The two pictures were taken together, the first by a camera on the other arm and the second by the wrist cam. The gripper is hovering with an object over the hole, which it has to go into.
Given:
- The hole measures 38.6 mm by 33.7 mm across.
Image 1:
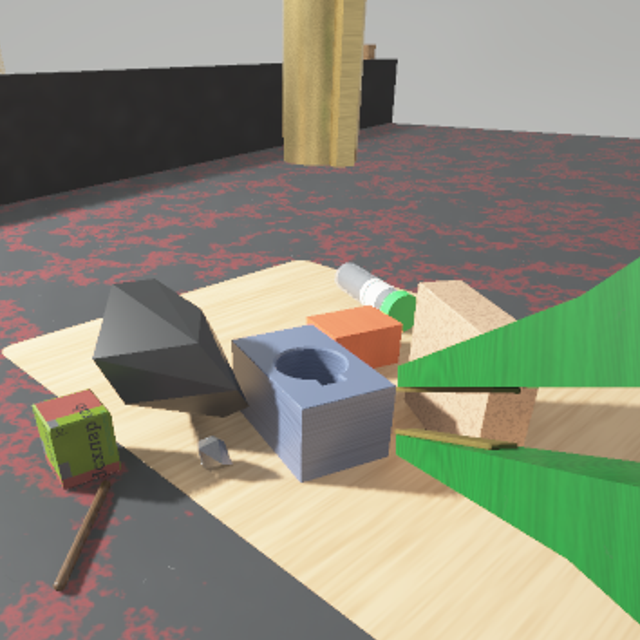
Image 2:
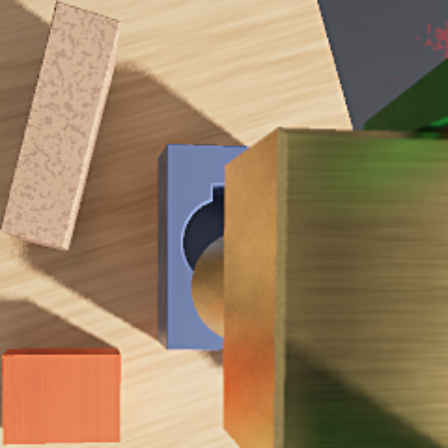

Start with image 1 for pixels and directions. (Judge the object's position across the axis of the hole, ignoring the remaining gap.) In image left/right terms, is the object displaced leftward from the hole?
No

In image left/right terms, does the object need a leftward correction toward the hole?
Yes

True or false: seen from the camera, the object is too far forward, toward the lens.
False

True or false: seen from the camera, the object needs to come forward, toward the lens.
True

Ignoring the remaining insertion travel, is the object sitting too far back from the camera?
Yes.
